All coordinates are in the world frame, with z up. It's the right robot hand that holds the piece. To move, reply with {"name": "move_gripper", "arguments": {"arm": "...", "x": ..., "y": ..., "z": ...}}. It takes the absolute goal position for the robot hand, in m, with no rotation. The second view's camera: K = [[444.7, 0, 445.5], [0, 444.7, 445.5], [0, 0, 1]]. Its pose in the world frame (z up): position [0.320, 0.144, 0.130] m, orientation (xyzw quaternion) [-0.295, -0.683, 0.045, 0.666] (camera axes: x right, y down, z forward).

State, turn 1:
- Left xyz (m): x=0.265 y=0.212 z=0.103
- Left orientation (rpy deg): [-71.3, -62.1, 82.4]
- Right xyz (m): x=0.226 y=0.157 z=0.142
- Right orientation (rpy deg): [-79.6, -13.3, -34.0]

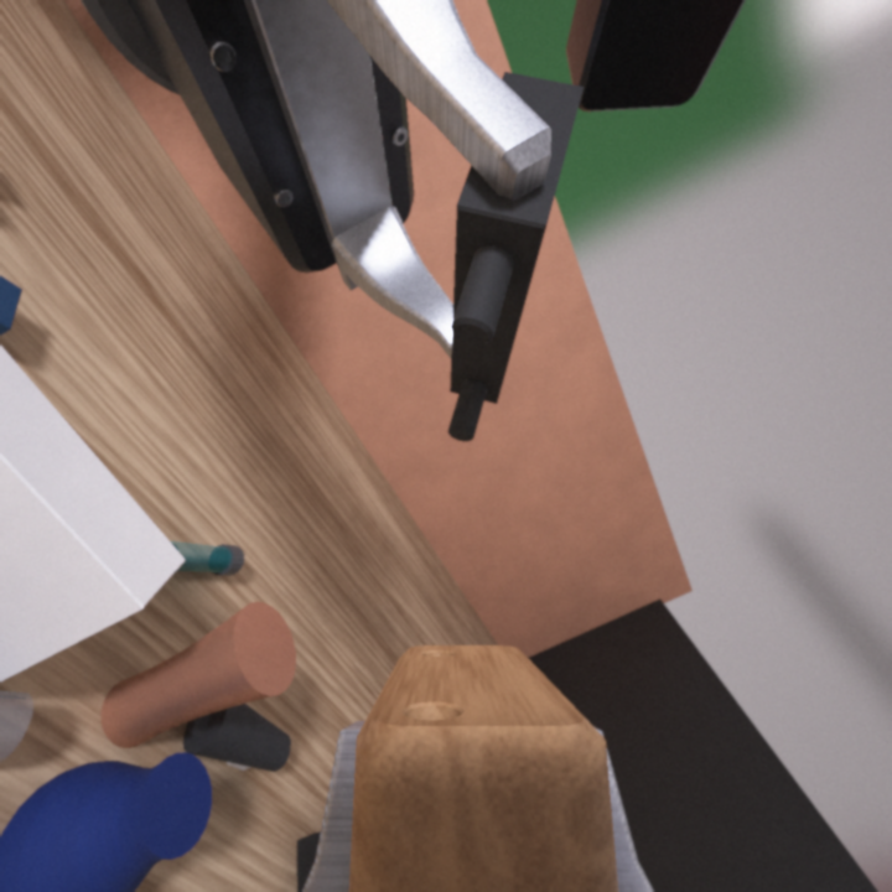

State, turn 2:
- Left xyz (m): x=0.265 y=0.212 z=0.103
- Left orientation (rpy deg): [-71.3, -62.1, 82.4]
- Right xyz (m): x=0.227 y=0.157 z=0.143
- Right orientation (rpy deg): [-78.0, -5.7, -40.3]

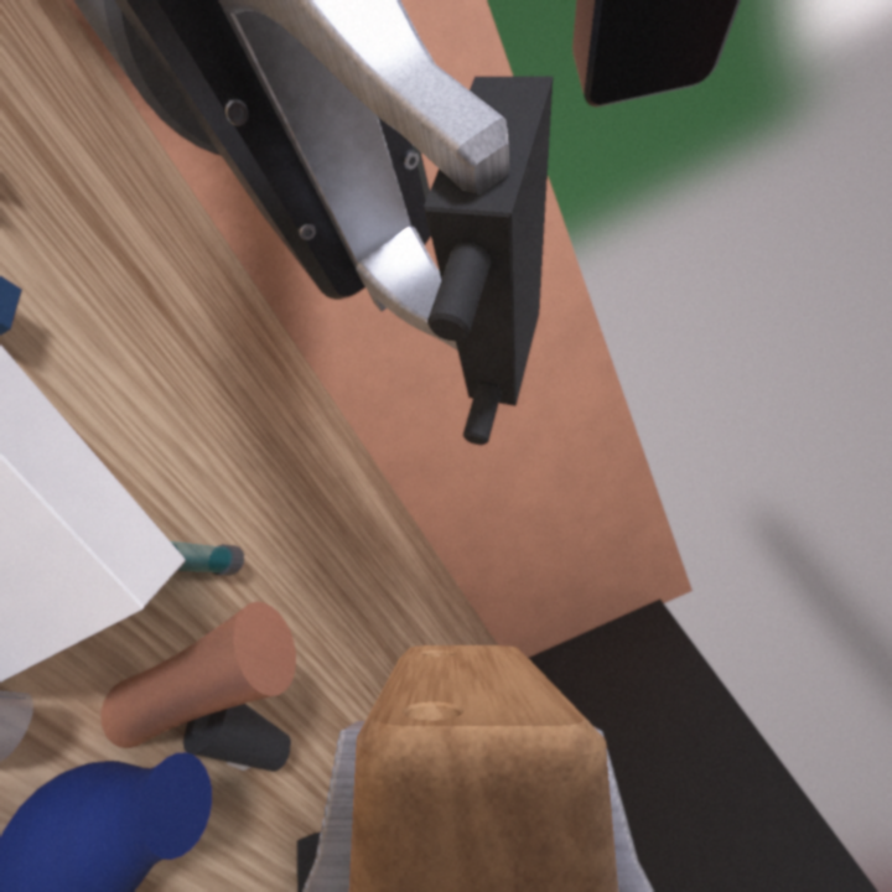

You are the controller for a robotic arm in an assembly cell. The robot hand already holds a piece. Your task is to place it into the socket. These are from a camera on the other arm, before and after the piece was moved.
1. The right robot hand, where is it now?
x=0.227 y=0.157 z=0.143
